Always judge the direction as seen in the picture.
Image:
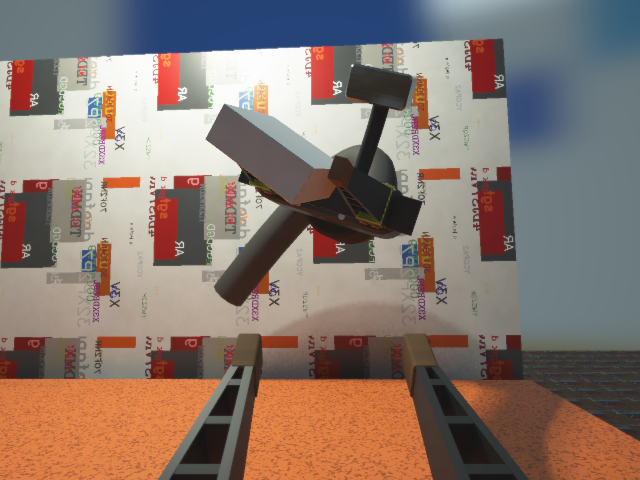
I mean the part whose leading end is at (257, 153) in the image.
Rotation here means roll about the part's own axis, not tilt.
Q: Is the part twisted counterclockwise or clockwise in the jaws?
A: clockwise
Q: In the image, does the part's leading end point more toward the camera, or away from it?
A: toward
